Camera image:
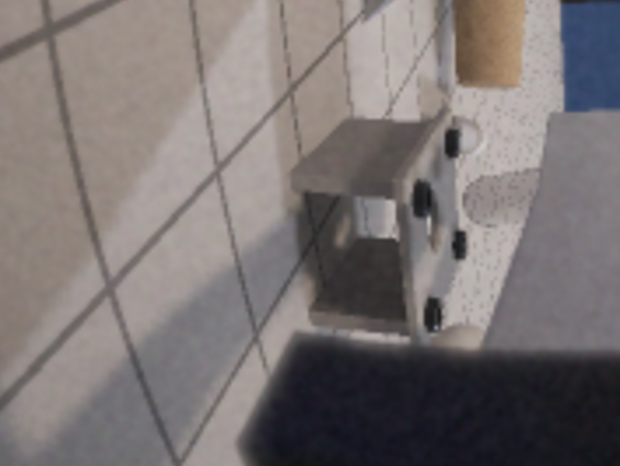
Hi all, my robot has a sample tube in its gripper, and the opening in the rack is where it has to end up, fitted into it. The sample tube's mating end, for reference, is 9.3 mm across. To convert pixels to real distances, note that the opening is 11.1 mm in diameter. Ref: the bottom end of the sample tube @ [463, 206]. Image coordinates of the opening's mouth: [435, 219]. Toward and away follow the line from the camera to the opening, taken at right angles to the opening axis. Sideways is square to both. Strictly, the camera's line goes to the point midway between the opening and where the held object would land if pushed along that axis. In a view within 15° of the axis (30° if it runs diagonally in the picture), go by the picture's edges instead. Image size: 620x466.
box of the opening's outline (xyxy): [429, 188, 442, 250]
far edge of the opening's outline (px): [442, 219]
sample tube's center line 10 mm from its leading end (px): [520, 197]
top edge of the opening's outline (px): [436, 188]
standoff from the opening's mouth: 4.1 mm
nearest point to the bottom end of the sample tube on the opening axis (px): [460, 220]
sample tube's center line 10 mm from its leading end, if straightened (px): [521, 207]
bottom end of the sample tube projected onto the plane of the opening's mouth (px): [440, 205]
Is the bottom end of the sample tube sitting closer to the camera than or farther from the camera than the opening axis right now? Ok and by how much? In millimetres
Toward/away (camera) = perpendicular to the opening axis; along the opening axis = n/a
Can't tell exactly from this view: probably between 7.0 mm closer and 5.0 mm farther. I'd look again from closer, or from another side.
